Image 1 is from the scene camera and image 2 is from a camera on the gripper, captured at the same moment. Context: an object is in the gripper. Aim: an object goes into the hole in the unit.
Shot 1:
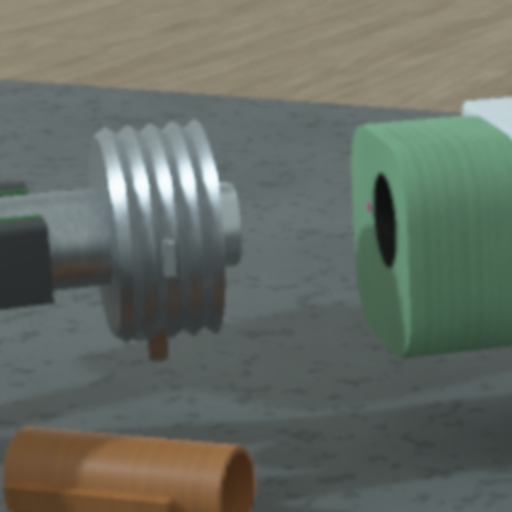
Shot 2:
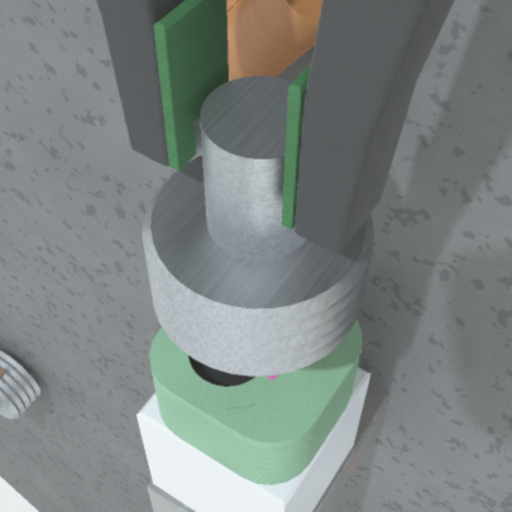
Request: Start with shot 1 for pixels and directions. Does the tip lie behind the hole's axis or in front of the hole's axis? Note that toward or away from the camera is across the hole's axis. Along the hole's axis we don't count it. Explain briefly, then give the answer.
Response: Shot 1: tip at (233, 224), hole at (384, 220)
Shot 2: tip at (258, 298), hole at (228, 350)
Let g be the gap along the axis, d the offset away from shot 1's camera, and s the offset downward in shot 1
s ≈ -2.2 mm
In shot 1 it looks 30.1 mm out along the axis: 0.97 g + 0.24 d = 30.1
In shot 2 it looks 6.5 mm across the axis (right is positive): 0.92 d + 0.38 s = 6.5
Solving: g = 29.1 mm, d = 8.0 mm
Answer: behind
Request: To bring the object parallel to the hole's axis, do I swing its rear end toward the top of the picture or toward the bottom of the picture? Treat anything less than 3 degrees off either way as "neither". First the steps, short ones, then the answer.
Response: Tip at (233, 224)
30 mm back along its center line: (84, 238)
If it were straight, that would be at (84, 238)
The difference has a component of 0.0 px toward the top of the picture
At about 5.11 px/mm, that's 0.0 / 5.11 = 0.0 mm
Its rear end leans asin(0.0 / 30) = 0° that way
Answer: neither
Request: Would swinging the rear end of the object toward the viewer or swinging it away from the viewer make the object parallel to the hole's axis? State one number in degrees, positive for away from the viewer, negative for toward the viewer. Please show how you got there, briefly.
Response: If it were straight, the object would be seen about 80° from end-on
It's seen about 80° from end-on
Its rear end leans 80 - 80 = 0°
Answer: 0
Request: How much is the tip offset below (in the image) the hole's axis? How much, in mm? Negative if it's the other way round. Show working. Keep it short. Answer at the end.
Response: Tip at (233, 224), hole at (384, 220)
Gap along the axis ≈ 29.0 mm
Pushed straight in, it lands at (374, 210)
Its miss has a component of 11.1 px toward the top of the picture
Scale that way ≈ 5.01 px/mm
Offset = 11.1 / 5.01 = 2.2 mm
Answer: -2.2
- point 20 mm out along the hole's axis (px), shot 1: (286, 230)
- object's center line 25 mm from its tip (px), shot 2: (259, 222)
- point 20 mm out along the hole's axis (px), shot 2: (226, 304)
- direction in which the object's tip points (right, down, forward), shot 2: [-0.06, 0.62, 0.78]
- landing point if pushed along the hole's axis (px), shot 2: (257, 367)
